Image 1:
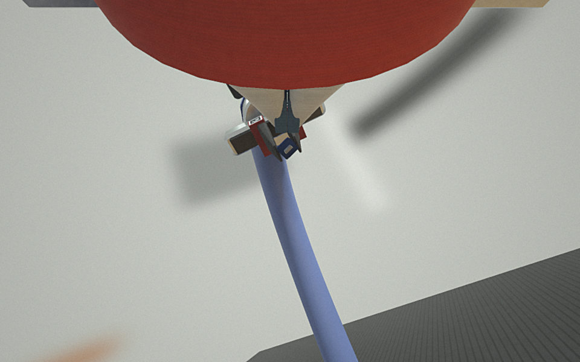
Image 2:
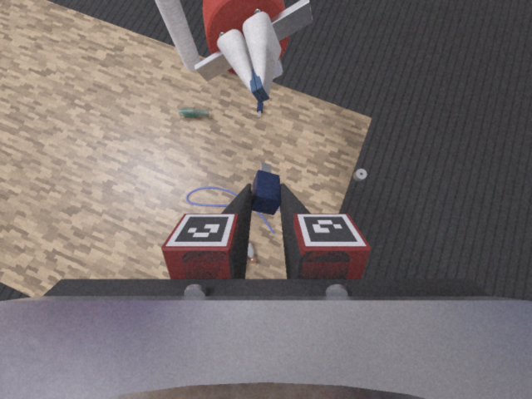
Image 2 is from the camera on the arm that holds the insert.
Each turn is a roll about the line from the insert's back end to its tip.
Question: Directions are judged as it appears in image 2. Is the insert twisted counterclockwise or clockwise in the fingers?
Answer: clockwise
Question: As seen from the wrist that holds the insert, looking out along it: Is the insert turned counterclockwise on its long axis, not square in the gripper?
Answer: no
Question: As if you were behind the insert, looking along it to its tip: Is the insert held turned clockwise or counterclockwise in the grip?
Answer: clockwise
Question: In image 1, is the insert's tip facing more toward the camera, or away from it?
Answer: toward
